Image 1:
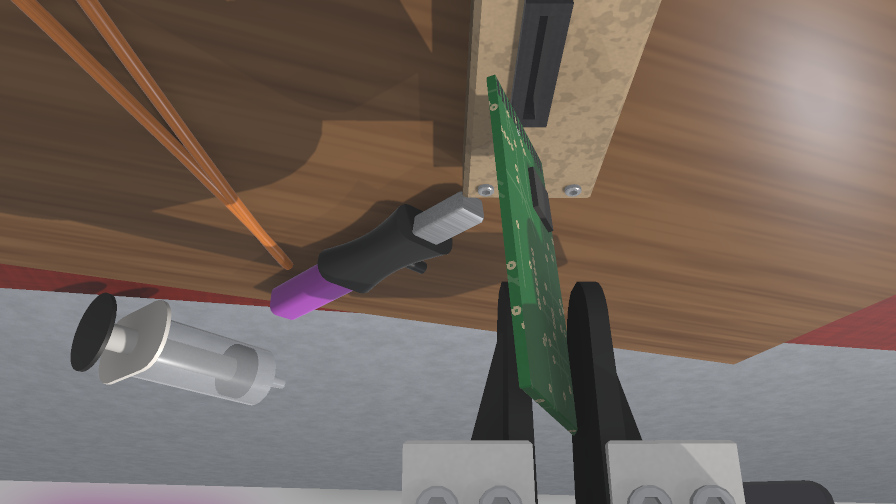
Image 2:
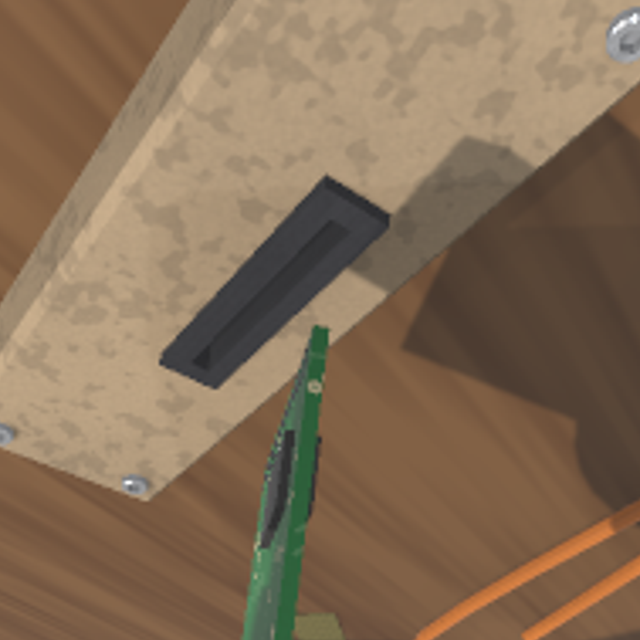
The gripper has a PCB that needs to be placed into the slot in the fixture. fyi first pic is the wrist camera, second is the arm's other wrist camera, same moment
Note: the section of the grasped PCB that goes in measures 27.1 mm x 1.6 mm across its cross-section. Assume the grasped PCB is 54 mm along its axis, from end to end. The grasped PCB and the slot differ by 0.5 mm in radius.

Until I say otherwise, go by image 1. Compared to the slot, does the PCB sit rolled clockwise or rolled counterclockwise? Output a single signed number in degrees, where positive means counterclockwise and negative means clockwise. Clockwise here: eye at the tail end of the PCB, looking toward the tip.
24

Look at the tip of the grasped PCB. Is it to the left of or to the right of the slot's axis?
left

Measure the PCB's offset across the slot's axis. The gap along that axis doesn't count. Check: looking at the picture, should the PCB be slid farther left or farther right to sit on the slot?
Farther right

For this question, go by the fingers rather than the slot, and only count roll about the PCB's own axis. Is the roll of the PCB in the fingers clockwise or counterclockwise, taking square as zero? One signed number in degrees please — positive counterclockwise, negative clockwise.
24

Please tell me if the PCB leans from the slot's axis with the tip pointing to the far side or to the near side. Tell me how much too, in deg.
far side, 2 deg

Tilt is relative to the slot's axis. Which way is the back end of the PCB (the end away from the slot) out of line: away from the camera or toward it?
Toward it
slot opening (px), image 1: (537, 72)
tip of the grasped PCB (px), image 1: (516, 122)
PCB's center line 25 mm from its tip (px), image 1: (531, 239)
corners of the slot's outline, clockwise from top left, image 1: (540, 15), (555, 16), (535, 119), (522, 119)
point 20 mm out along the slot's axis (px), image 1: (544, 158)
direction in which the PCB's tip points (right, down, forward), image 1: [-0.05, -0.86, 0.50]
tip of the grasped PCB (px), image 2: (294, 404)
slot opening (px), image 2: (262, 303)
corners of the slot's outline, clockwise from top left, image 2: (330, 219), (351, 231), (208, 371), (189, 362)
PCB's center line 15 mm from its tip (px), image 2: (278, 526)
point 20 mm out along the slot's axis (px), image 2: (251, 459)
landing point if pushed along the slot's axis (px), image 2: (299, 317)
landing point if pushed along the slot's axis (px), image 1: (513, 74)
